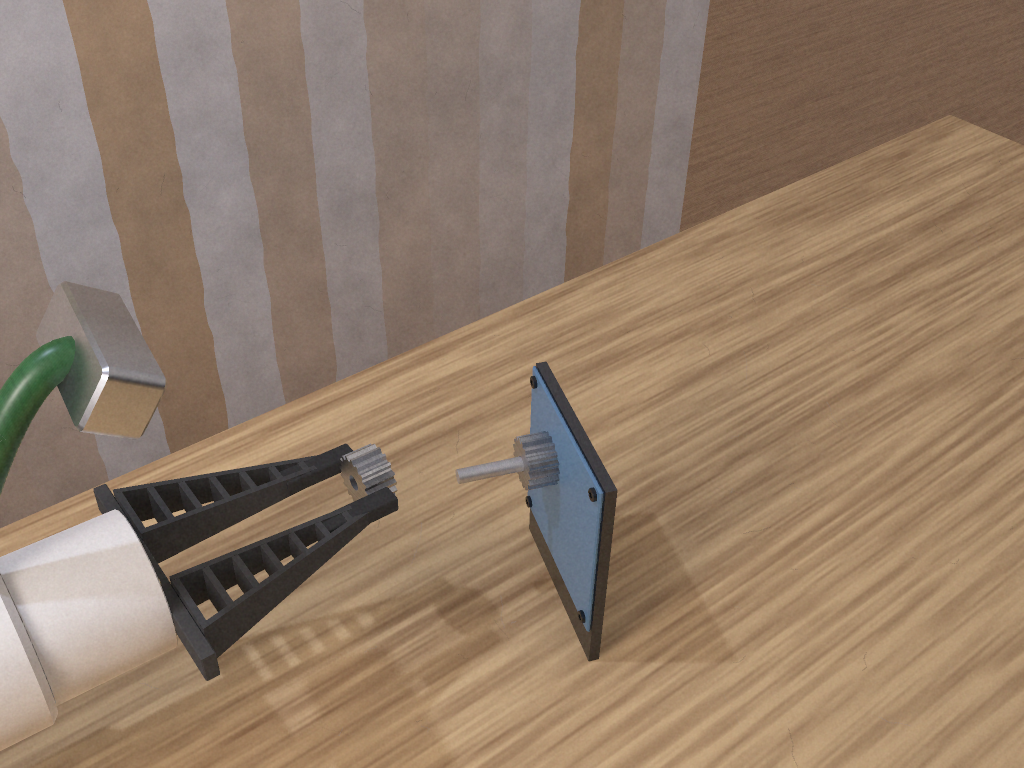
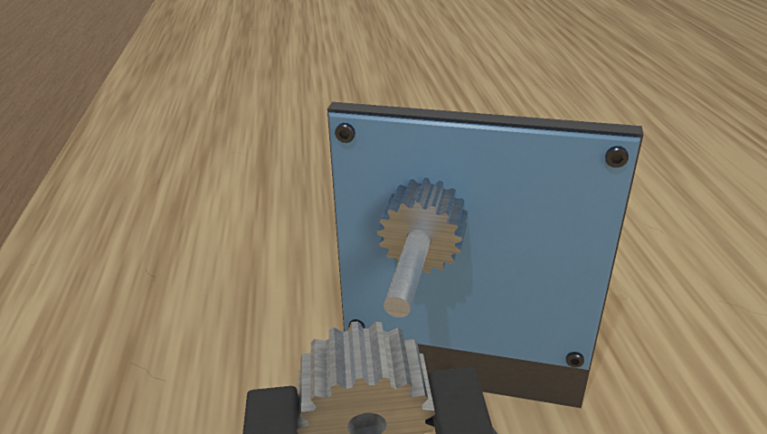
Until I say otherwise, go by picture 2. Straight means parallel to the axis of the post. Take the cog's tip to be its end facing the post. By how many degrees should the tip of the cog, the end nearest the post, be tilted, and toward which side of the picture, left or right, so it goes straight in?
18° to the right

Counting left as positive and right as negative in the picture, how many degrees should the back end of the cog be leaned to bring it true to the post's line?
18°

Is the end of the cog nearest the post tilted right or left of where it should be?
left

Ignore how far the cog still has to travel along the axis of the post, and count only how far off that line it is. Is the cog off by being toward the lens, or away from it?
Toward the lens, 13.9 mm.

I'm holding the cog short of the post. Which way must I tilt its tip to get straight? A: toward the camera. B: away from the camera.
A

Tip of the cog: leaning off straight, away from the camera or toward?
Away
